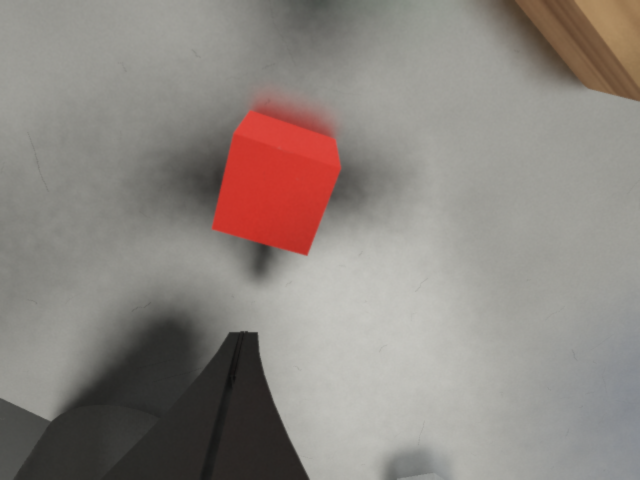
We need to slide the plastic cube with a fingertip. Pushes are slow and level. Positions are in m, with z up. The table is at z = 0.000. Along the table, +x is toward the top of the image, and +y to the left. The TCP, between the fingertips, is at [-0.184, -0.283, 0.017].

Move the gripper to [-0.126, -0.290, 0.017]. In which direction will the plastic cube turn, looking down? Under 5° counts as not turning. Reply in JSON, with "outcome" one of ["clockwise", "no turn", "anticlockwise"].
{"outcome": "clockwise"}
